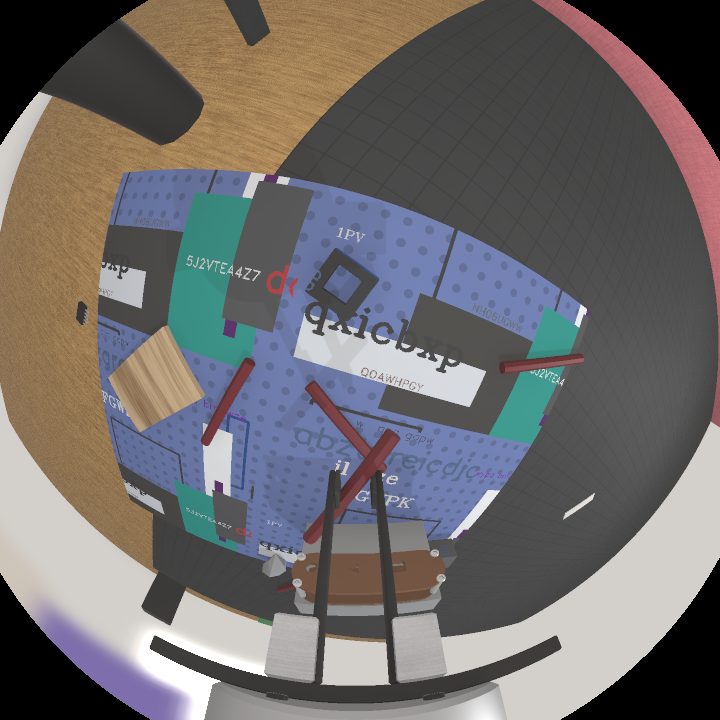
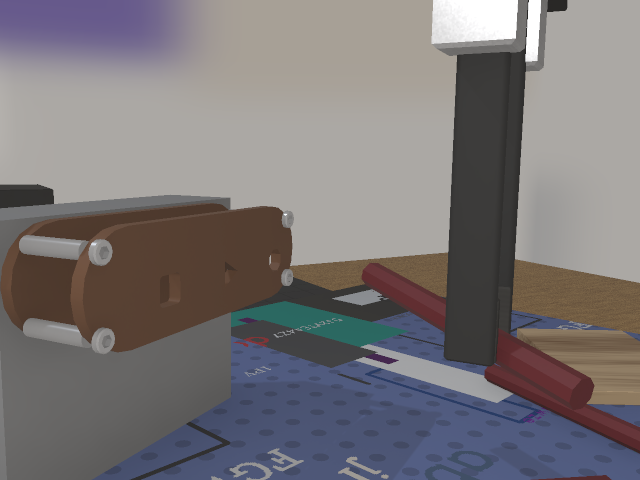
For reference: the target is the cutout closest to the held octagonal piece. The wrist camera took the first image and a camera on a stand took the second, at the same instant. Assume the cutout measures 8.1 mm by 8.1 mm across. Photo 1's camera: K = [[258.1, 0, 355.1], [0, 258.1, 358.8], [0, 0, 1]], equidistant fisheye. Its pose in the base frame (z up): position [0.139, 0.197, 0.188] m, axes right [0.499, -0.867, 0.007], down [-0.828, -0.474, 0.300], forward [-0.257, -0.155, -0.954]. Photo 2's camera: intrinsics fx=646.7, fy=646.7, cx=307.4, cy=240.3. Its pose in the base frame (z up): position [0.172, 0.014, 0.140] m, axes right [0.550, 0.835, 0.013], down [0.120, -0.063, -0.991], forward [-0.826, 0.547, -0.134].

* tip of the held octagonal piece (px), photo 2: (371, 273)
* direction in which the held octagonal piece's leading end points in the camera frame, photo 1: [-0.54, 0.84, 0.09]
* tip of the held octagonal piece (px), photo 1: (308, 538)
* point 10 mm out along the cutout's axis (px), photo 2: (299, 262)
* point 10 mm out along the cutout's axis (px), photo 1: (309, 561)
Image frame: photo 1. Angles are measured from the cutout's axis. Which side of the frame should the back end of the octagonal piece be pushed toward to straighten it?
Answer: Left
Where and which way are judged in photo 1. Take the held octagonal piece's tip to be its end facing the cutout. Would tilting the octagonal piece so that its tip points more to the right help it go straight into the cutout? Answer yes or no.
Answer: yes
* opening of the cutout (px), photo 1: (311, 567)
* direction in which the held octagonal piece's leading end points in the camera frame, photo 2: [-0.49, -0.29, 0.82]
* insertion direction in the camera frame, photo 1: [0.00, 0.95, 0.30]
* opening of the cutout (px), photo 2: (275, 260)
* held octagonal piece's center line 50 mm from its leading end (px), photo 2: (476, 333)
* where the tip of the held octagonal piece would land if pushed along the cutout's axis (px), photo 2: (271, 263)
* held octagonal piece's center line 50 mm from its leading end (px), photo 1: (354, 485)
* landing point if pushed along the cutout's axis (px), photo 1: (315, 566)
